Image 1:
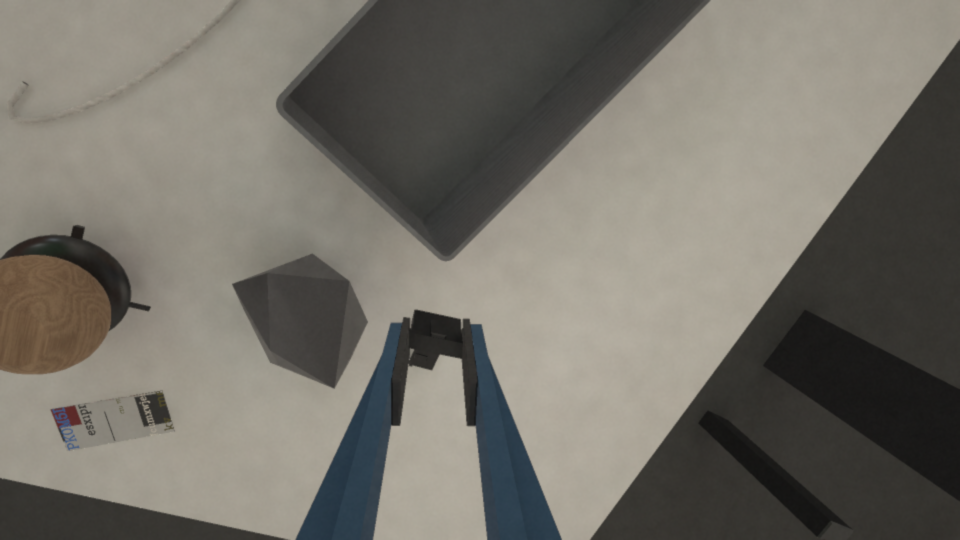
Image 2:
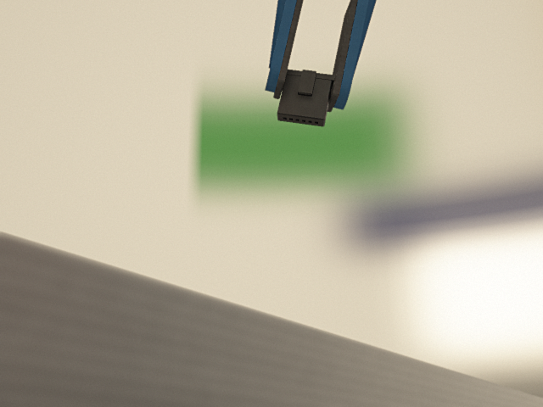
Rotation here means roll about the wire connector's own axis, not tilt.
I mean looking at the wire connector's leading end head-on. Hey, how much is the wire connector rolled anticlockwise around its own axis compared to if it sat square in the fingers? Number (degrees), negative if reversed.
12

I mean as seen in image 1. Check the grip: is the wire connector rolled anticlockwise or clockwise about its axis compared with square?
clockwise

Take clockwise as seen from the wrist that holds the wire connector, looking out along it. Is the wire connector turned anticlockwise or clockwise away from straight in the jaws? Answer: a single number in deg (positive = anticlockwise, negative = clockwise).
-12
